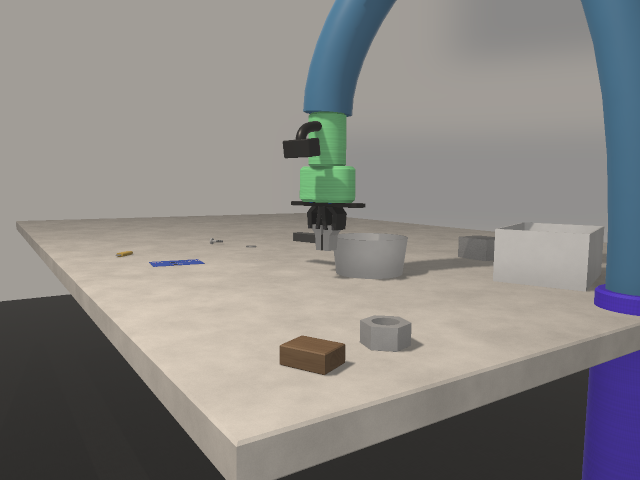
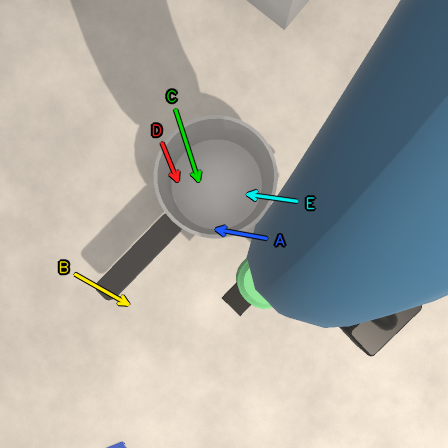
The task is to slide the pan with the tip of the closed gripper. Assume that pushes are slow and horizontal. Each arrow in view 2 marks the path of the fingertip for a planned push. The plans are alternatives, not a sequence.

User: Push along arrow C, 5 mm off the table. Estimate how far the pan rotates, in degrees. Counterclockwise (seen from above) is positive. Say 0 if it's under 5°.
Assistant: 16

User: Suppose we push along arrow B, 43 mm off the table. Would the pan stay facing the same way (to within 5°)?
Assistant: No.

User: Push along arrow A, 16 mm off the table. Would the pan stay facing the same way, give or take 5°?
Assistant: No.
